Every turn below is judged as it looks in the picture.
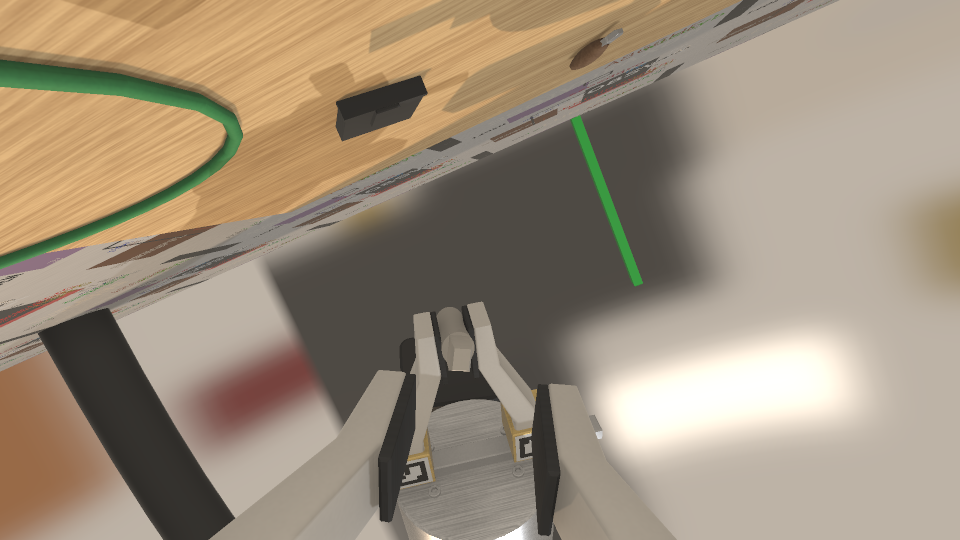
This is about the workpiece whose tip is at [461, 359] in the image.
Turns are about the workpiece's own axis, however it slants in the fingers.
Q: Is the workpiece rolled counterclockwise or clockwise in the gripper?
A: Clockwise
